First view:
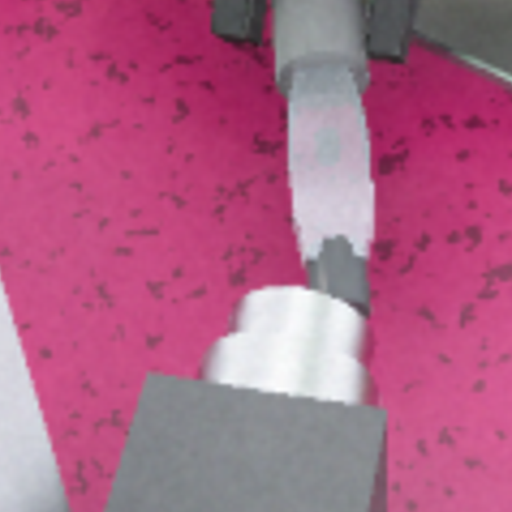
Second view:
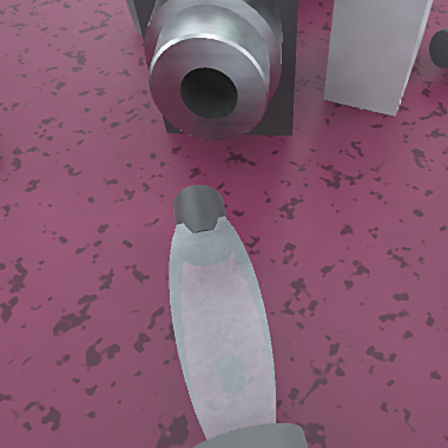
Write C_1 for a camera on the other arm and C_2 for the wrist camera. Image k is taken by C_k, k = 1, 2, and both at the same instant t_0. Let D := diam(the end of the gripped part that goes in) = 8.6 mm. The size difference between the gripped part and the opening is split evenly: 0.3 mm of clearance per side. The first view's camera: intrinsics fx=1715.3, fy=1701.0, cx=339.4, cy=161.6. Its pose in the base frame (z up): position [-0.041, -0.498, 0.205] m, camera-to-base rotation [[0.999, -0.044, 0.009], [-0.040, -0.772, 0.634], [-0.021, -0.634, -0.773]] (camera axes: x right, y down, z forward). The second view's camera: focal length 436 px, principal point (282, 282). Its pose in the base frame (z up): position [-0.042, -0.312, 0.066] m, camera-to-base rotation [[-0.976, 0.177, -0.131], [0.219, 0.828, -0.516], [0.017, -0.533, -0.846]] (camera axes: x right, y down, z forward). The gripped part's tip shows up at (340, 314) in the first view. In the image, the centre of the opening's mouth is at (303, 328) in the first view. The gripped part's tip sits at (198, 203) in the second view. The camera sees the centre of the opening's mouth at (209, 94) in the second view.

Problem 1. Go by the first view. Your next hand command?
Swing the gripped part's rear end 15° right, pivoting on its tip. Shift the gripped part 0.4 cm left and 1.2 cm to the near side. Then push it straight in.
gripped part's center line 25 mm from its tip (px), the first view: (329, 168)
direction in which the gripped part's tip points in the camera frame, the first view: [0.06, 0.81, -0.58]
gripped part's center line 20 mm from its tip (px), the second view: (216, 298)
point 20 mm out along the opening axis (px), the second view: (194, 185)
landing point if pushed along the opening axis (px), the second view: (205, 156)
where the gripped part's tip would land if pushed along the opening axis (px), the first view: (324, 384)
